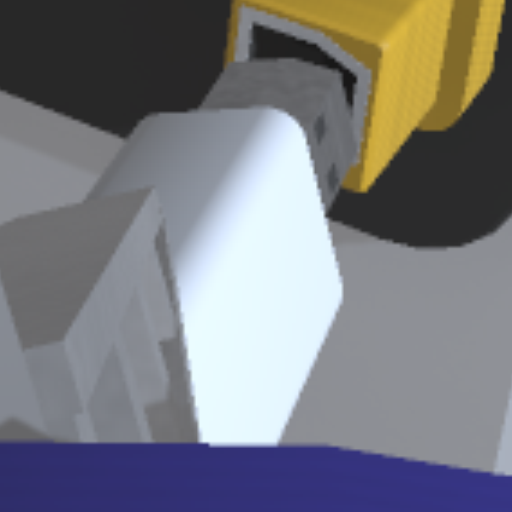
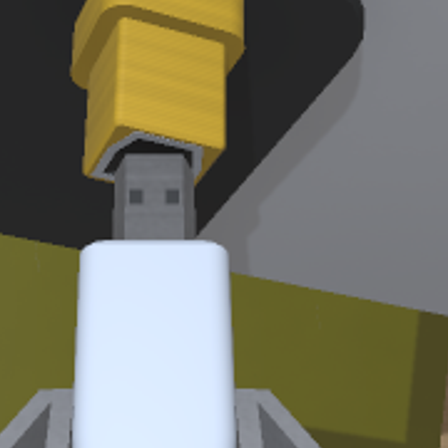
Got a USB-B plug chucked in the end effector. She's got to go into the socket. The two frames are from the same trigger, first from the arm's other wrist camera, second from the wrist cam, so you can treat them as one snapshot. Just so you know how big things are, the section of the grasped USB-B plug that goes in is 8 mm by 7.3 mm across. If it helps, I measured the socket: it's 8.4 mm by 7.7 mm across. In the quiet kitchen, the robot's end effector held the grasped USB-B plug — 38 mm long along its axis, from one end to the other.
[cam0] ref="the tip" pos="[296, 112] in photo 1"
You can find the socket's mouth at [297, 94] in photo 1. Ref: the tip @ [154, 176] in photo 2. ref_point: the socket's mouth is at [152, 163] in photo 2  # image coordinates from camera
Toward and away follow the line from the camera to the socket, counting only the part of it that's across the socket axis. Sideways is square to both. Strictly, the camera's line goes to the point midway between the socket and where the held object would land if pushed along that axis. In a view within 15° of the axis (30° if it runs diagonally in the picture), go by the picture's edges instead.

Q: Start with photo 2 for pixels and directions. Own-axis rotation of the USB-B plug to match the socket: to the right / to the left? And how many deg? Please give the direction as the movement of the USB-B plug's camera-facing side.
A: Right, 21°
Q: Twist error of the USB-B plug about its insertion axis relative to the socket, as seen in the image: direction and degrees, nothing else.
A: counterclockwise 21°
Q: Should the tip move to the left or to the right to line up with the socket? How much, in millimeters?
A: Left, 0.2 mm
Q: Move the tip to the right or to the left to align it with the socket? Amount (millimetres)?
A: Left, 0.2 mm
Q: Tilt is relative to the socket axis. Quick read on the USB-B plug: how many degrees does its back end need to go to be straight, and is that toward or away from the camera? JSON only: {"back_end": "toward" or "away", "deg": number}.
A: {"back_end": "away", "deg": 8}
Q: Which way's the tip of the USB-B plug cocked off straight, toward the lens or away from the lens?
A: Away
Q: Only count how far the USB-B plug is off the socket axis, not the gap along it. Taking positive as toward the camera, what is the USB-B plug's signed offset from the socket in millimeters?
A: +0.8 mm
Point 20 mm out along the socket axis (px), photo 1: [155, 252]
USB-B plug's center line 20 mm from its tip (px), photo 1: [197, 286]
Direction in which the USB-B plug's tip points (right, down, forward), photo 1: [0.35, -0.35, 0.87]
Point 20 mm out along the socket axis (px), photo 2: [146, 339]
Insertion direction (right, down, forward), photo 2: [0.03, -0.90, 0.43]
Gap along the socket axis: 2.1 mm
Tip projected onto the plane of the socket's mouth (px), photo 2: [154, 159]
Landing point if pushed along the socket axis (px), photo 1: [309, 98]
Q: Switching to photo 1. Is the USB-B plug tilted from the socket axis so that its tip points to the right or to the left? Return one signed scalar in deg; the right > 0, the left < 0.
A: -6
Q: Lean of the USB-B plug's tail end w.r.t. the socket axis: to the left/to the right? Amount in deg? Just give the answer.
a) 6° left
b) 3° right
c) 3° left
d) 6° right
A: d
